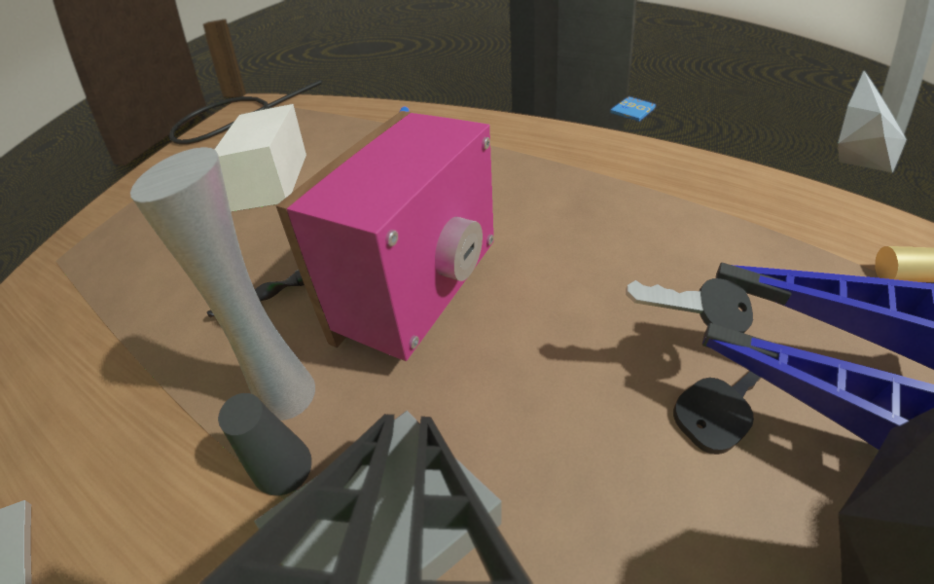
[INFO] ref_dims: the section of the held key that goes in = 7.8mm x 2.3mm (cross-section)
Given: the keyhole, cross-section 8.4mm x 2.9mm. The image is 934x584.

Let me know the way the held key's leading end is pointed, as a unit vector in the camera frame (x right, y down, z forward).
[-0.99, -0.15, 0.03]

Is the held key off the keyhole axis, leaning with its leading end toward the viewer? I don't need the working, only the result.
yes

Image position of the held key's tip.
(626, 289)

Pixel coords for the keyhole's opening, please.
(469, 251)

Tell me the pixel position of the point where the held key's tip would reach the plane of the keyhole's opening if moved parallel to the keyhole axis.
(471, 245)

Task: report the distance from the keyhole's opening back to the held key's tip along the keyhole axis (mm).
58

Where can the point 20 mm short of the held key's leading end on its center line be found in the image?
(680, 299)

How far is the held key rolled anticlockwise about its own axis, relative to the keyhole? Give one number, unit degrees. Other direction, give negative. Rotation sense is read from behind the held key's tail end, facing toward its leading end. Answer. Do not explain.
10.4

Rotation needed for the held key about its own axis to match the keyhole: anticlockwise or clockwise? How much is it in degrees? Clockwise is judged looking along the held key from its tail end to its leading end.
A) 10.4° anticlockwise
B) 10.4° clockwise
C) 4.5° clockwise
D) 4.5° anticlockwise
B

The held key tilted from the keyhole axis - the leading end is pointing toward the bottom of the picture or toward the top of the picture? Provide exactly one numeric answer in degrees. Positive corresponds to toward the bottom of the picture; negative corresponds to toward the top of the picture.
7.0
